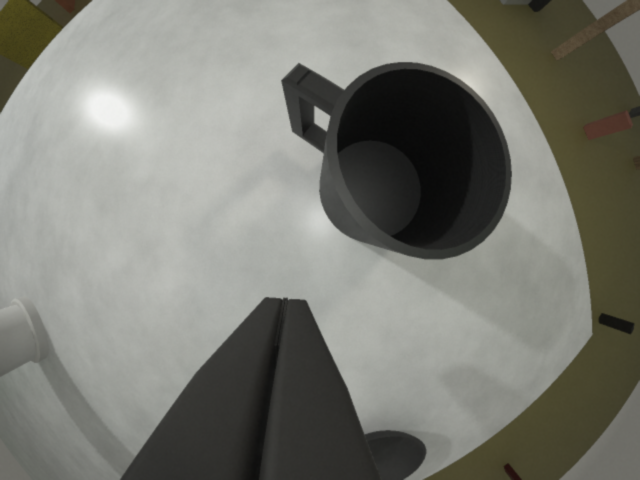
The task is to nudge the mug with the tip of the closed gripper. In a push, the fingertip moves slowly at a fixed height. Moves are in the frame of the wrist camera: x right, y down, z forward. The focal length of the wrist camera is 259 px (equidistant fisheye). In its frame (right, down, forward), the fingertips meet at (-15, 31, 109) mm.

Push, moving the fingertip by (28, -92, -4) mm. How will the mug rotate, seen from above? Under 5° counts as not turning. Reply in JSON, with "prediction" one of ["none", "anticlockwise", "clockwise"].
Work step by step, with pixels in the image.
The push goes from (285, 310) to (348, 106).
In the image, it goes mostly up.
The center of mass is at (381, 171). Projected to the push's height, it's at (399, 157).
The push's line passes left of the center of mass.
Pushing up, left of the center of mass, turns it clockwise.
Answer: {"prediction": "clockwise"}
